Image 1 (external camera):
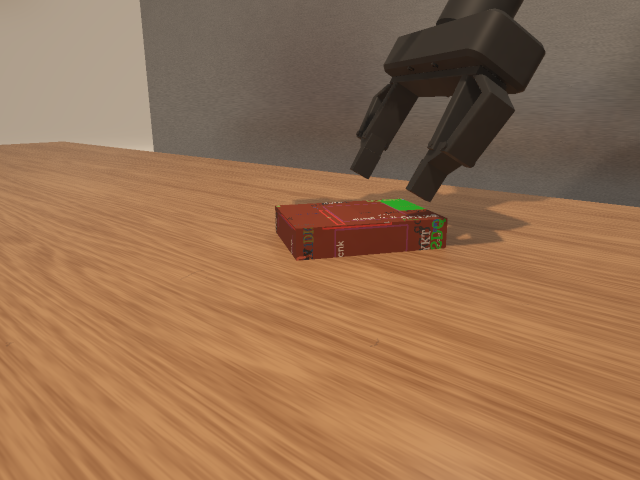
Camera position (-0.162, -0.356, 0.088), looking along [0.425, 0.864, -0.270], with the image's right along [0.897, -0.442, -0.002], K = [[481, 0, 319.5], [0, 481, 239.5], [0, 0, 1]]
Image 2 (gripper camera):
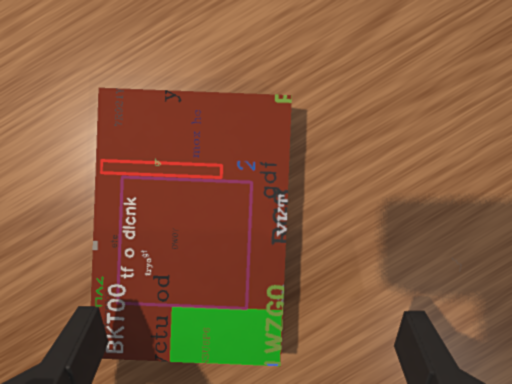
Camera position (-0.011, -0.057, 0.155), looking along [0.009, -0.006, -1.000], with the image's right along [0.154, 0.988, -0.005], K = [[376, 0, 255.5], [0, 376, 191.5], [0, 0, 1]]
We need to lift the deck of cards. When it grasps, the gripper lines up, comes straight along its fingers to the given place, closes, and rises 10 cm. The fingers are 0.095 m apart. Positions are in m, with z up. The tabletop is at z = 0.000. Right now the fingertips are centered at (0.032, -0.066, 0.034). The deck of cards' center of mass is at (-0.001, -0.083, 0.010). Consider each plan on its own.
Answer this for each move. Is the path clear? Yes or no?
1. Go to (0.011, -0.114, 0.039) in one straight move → Yes
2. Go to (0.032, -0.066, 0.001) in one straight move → No
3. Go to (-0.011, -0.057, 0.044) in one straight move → Yes
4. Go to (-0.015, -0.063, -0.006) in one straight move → No
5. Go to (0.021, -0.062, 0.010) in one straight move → No
